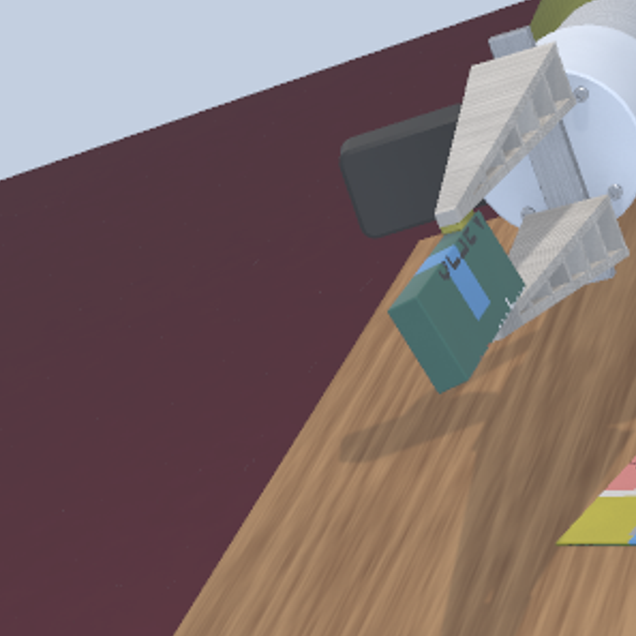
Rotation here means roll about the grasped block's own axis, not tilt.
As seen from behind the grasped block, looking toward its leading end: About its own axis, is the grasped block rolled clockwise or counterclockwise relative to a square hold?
clockwise
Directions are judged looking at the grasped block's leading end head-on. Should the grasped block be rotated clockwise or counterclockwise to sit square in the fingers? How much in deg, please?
12 deg clockwise
